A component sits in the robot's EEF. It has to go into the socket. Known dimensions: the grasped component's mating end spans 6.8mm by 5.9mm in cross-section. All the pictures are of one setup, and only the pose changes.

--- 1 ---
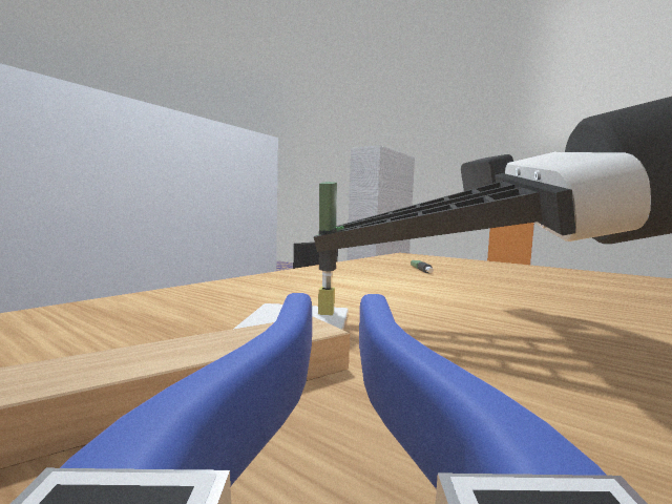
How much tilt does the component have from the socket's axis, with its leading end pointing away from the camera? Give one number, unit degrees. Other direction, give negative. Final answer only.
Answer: 10
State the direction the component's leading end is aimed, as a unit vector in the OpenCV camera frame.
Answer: [-0.02, 0.96, 0.28]
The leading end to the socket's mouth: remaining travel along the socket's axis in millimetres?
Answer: 0.7 mm

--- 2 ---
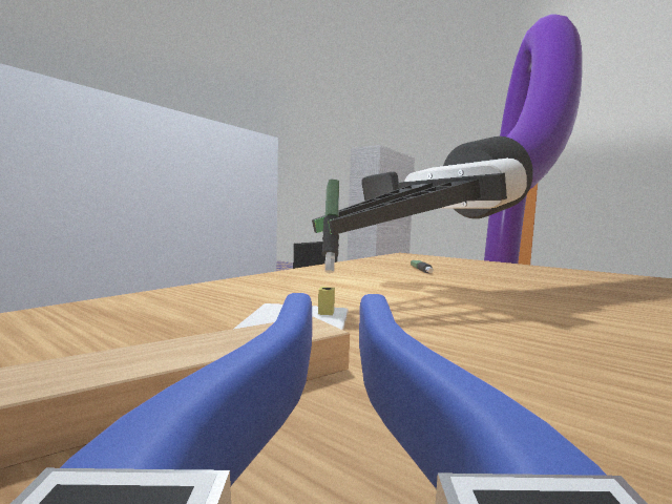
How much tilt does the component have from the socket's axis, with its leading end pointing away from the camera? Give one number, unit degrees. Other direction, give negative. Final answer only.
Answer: -30
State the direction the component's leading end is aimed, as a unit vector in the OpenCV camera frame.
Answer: [-0.03, 0.92, -0.40]
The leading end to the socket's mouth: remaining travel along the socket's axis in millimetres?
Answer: 11.1 mm

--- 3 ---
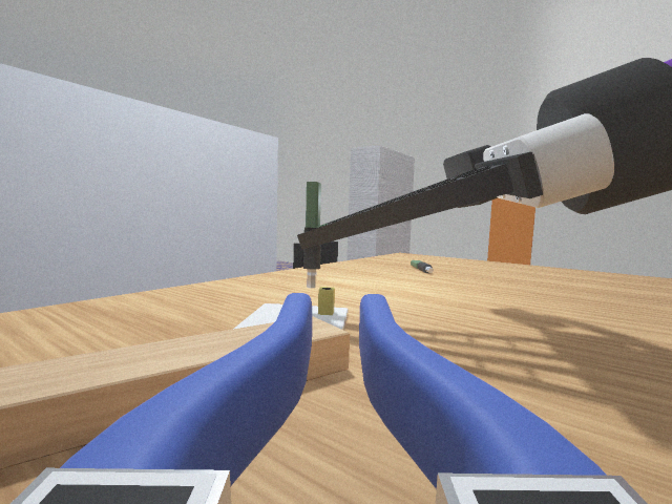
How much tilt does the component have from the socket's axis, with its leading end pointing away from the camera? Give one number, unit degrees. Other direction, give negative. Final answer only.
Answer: 0
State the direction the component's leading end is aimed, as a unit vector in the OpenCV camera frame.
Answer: [-0.03, 0.99, 0.11]
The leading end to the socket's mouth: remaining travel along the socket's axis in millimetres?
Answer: 0.3 mm

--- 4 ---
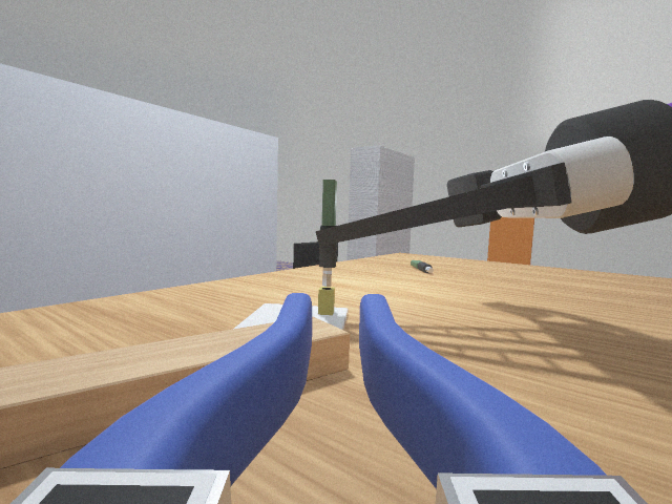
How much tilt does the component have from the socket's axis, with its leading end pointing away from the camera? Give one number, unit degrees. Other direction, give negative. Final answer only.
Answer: 0
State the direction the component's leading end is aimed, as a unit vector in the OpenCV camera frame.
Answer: [-0.03, 0.99, 0.11]
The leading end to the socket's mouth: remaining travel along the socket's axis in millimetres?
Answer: 1.9 mm

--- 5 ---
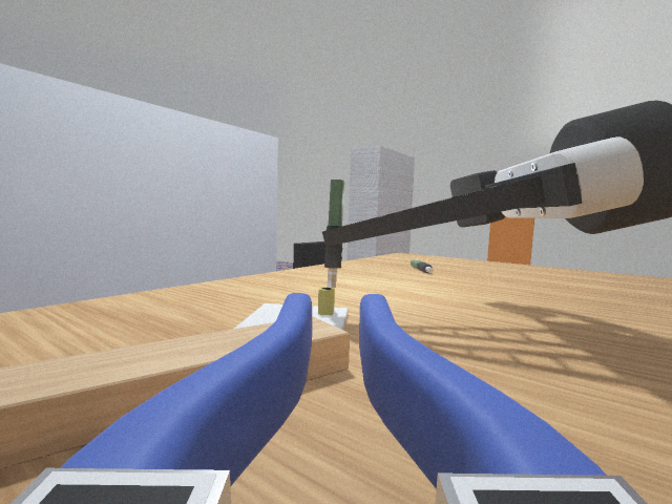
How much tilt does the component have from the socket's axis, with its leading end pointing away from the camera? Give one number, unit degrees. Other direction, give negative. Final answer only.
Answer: -2
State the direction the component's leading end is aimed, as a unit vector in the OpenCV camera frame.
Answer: [-0.06, 1.00, 0.08]
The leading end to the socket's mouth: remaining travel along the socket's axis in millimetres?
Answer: 1.8 mm

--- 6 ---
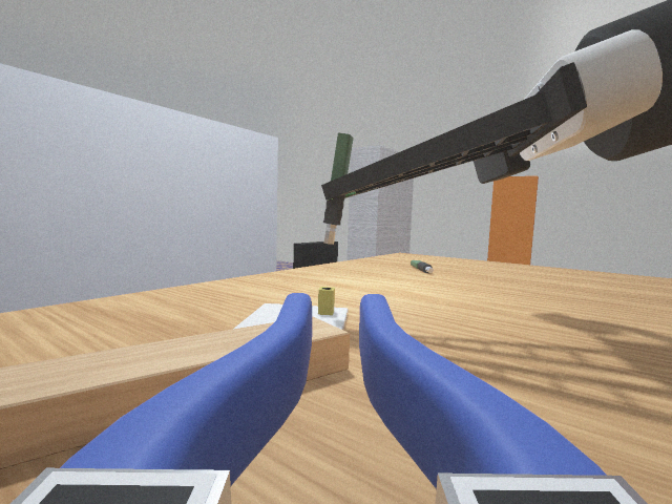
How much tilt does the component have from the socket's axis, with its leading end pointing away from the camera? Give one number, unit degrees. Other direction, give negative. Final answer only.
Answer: 3
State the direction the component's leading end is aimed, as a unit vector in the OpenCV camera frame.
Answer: [-0.16, 0.98, 0.15]
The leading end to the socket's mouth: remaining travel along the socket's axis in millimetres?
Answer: 30.0 mm

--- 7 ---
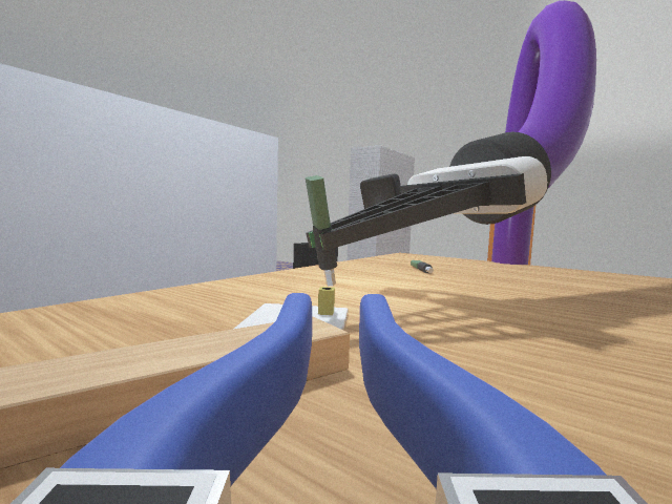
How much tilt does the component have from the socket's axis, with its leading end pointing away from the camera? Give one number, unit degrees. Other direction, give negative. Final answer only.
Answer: 16
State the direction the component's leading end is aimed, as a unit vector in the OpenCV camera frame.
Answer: [0.13, 0.92, 0.38]
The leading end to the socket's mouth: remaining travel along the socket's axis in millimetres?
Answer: 4.3 mm

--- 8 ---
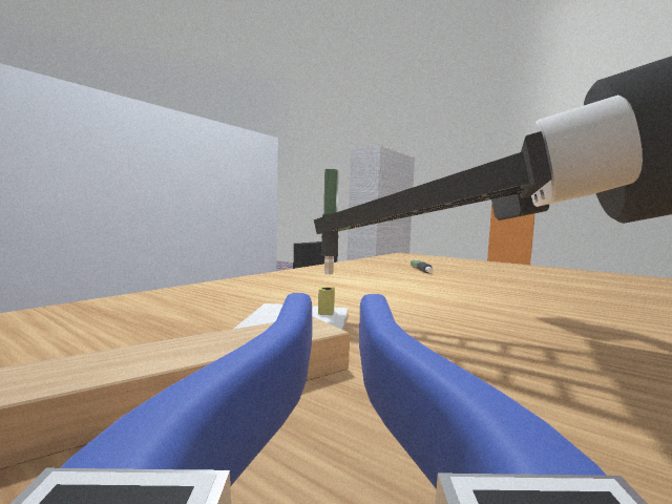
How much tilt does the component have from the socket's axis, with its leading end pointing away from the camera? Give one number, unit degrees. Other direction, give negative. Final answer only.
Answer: 2
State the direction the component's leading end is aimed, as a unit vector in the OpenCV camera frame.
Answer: [-0.03, 0.99, 0.14]
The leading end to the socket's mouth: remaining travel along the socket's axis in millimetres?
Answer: 8.9 mm
